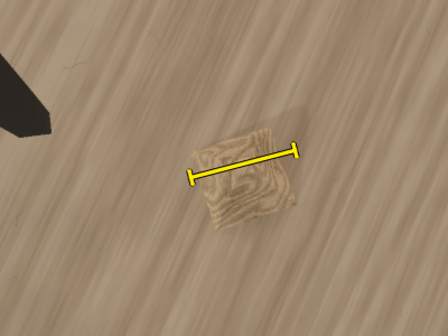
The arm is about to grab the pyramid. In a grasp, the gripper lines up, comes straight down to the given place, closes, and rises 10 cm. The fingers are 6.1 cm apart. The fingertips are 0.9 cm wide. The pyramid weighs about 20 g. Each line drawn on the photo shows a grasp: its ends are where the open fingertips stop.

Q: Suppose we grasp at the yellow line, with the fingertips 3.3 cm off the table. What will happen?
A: The fingers miss it, and close on air.
